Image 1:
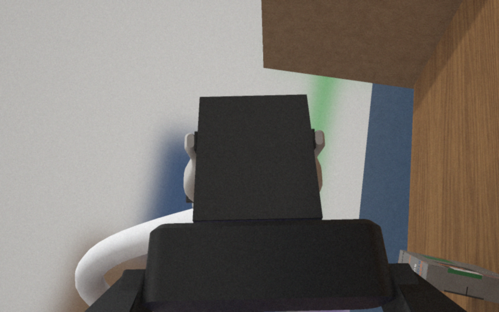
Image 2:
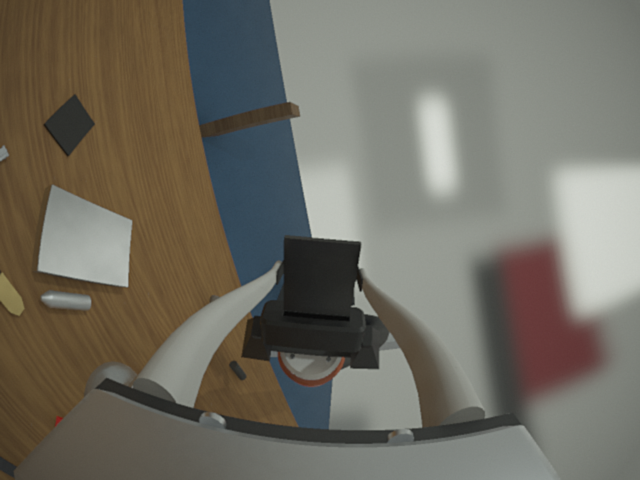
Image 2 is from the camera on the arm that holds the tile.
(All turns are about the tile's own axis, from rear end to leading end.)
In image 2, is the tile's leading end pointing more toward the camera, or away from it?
Away
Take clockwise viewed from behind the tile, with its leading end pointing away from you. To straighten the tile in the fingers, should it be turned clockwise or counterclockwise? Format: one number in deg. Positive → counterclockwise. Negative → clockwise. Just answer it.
0
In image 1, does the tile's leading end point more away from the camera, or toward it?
Toward
